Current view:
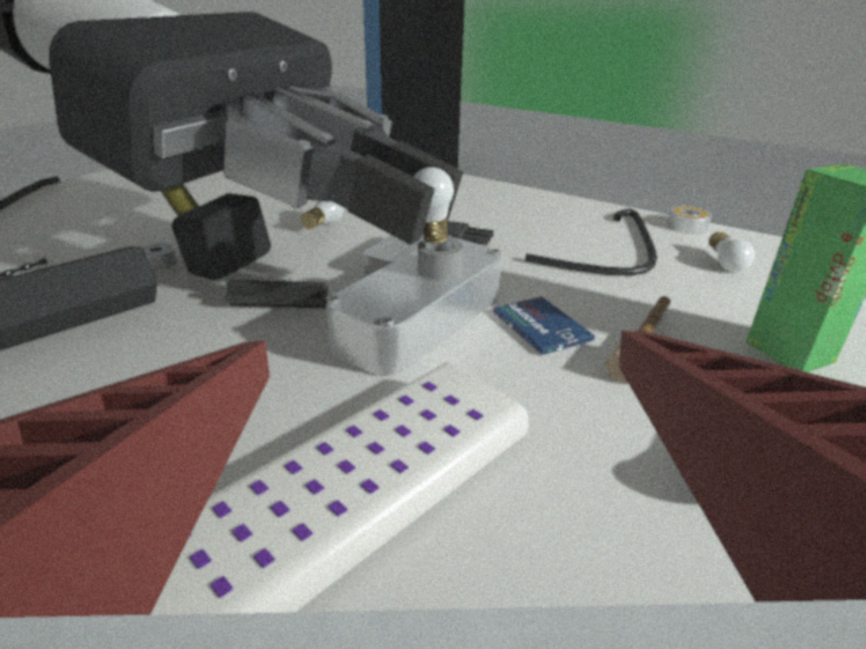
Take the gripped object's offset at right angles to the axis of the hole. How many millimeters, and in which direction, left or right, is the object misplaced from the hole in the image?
2.3 mm, left
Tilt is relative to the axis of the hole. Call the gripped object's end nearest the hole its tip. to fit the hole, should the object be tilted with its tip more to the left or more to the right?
left
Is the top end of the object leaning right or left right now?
Left
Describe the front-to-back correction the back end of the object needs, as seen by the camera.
Leaning away from the camera
